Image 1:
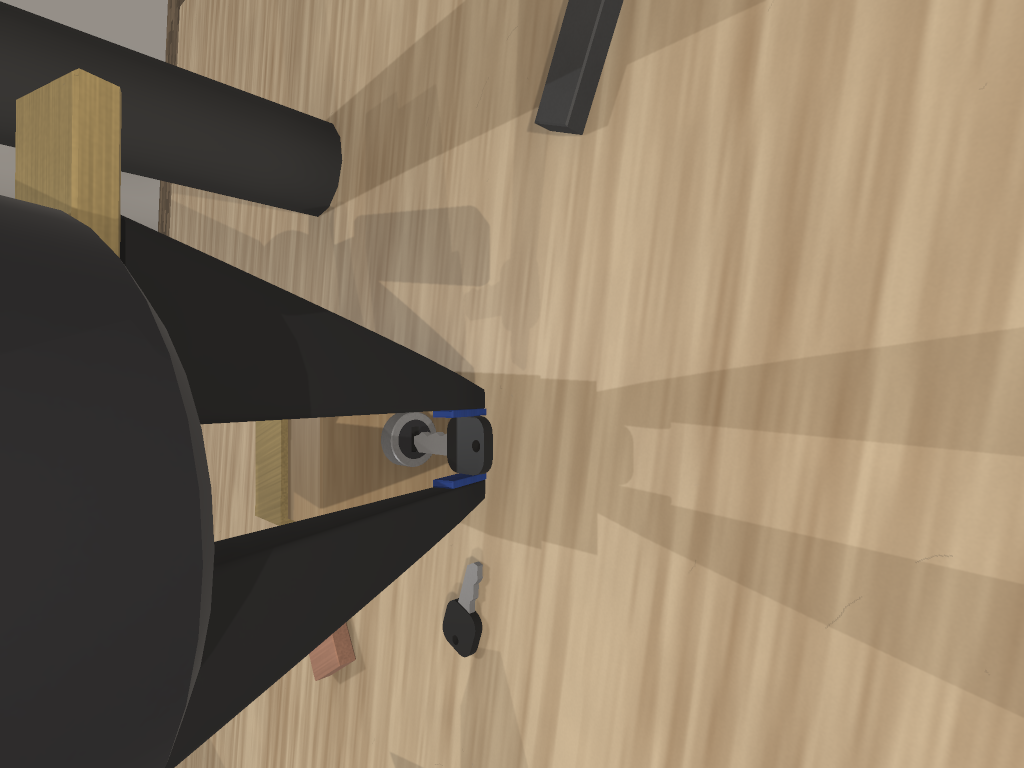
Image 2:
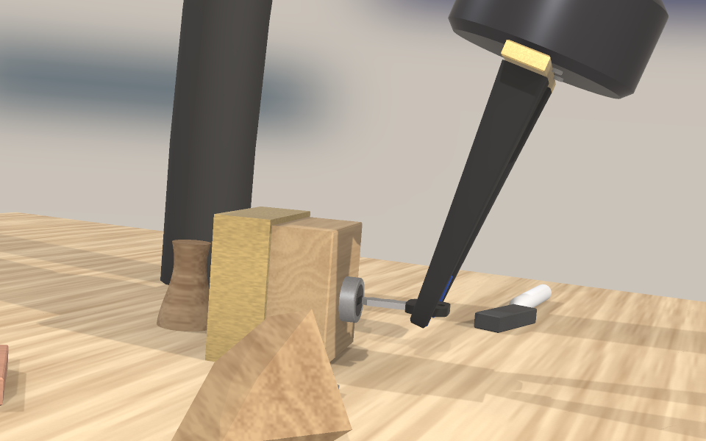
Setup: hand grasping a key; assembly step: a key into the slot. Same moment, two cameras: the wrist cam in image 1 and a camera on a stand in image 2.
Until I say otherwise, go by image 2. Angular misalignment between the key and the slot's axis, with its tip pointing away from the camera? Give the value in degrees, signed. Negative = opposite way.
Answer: 0
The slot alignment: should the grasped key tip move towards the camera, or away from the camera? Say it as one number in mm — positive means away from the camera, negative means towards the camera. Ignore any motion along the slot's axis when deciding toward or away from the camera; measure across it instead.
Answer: 0
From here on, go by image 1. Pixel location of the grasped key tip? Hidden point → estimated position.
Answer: (417, 439)
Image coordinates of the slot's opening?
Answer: (415, 439)
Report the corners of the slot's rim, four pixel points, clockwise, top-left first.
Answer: (411, 426), (419, 426), (419, 451), (411, 452)
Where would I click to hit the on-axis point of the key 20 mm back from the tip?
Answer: (450, 442)
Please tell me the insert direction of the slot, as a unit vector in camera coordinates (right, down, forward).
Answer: [-0.70, 0.02, 0.71]
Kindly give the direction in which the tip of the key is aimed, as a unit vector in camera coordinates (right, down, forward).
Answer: [-0.70, 0.02, 0.71]
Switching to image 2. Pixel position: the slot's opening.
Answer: (359, 300)
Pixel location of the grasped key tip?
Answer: (362, 300)
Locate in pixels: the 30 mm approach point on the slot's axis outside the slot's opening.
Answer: (425, 308)
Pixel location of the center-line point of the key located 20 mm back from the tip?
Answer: (406, 305)
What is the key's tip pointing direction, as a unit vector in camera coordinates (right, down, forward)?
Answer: [-0.97, -0.09, 0.23]
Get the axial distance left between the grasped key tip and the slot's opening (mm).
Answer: 1
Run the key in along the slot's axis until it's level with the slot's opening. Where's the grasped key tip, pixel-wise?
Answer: (359, 299)
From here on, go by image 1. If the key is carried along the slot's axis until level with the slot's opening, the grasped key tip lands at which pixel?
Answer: (414, 439)
